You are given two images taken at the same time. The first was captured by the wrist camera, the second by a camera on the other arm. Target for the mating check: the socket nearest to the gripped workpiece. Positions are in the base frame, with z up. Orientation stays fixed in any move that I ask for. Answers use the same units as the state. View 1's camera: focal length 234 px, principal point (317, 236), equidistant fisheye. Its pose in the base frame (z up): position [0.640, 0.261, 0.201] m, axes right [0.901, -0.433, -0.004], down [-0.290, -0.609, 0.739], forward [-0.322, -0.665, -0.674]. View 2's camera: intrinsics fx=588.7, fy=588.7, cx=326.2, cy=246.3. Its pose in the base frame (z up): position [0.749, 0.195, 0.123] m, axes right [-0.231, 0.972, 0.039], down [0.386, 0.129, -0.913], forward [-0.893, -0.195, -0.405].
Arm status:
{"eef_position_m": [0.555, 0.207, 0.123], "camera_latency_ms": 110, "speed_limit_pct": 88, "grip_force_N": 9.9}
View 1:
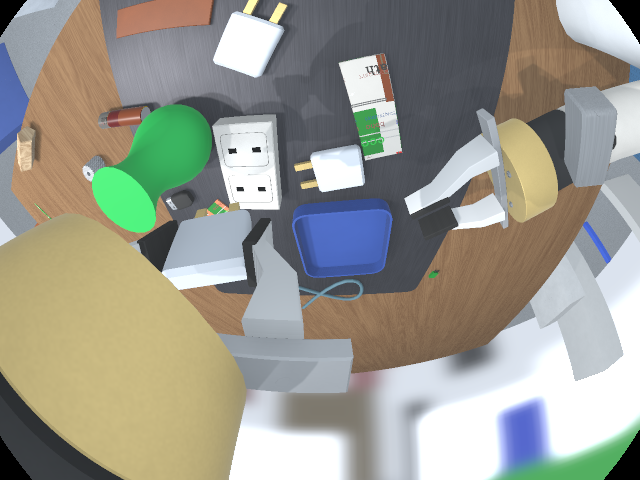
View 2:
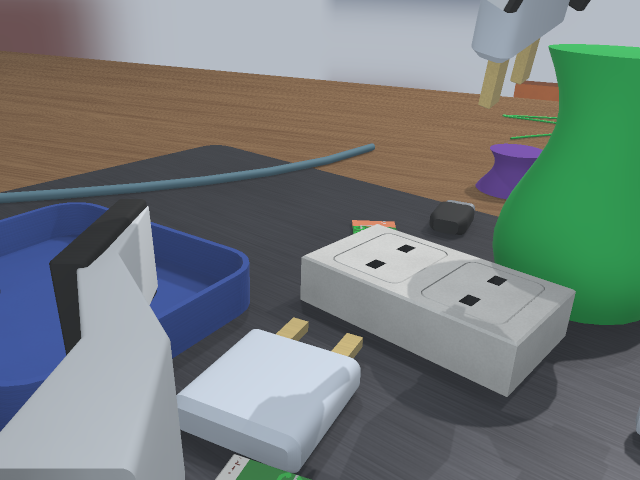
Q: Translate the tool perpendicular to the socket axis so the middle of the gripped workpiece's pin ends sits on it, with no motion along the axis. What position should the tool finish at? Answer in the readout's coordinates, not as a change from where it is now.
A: [0.557, 0.211, 0.123]

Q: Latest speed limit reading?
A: 88%
